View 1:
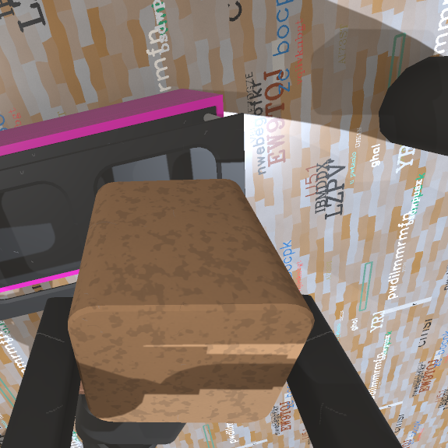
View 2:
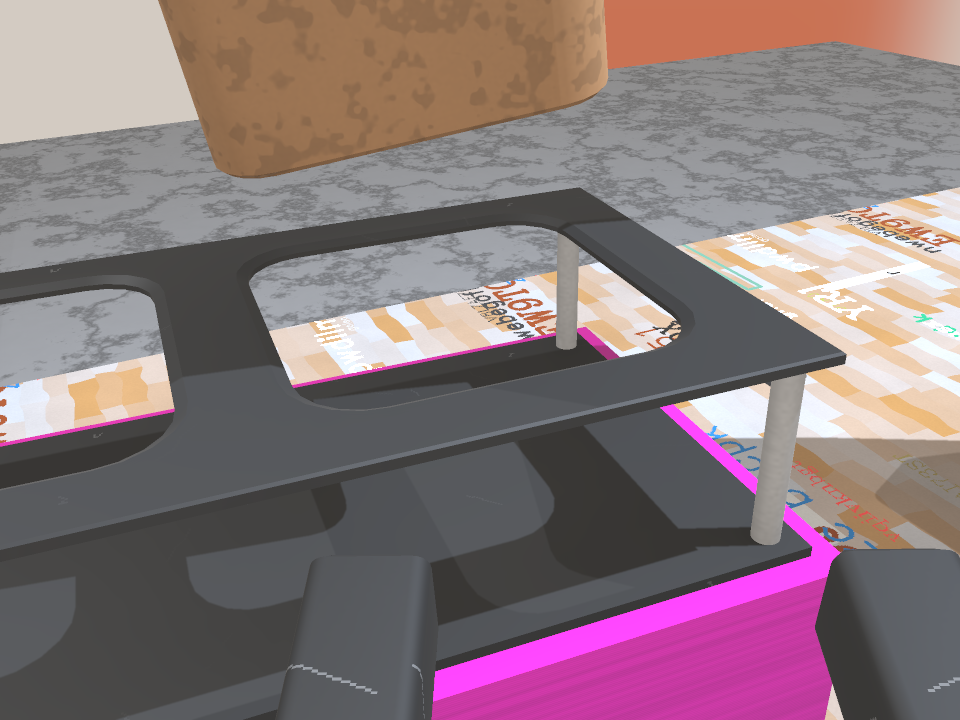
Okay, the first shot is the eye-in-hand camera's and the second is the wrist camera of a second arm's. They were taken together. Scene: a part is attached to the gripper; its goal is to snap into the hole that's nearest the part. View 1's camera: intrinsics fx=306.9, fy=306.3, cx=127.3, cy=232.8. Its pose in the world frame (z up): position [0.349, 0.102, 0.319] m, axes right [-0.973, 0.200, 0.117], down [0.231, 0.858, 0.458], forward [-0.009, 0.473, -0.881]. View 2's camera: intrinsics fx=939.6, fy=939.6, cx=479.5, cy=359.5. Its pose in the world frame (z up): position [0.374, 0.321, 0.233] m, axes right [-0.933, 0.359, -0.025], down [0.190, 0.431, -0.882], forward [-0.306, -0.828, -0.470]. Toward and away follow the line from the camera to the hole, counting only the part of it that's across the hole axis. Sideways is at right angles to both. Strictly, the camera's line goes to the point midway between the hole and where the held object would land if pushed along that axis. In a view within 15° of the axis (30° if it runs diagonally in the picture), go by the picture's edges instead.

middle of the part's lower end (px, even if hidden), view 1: [166, 238]
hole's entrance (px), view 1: [163, 214]
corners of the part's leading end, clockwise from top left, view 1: [96, 183], [241, 179], [221, 282], [108, 284]
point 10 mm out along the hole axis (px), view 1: [167, 221]
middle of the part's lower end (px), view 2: [392, 73]
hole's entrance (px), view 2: [450, 290]
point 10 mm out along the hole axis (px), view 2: [448, 237]
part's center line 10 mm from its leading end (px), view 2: [379, 10]
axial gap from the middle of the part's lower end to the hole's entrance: 36.9 mm
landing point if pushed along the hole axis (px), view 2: [406, 284]
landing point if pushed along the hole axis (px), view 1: [150, 206]
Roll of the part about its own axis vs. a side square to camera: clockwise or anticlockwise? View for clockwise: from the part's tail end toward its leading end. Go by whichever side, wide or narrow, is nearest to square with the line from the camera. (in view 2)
anticlockwise
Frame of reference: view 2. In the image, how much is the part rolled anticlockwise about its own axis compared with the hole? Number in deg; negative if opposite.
-8.6
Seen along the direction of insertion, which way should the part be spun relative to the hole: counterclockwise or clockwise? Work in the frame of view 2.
It should be spun counterclockwise.
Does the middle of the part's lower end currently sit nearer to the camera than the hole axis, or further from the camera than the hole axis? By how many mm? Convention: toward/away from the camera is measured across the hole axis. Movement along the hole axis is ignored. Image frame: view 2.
further, 4.1 mm
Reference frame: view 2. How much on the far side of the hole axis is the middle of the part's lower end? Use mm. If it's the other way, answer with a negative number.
+4.1
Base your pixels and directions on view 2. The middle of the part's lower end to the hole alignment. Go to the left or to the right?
right
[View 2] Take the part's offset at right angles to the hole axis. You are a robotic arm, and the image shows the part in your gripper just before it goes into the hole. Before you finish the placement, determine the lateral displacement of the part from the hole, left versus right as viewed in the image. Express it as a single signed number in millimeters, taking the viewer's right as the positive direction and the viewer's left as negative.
-7.8 mm
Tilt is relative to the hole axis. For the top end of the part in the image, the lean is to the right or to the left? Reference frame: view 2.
left
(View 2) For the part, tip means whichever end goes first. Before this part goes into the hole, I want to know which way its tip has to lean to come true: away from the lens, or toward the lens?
Toward the lens
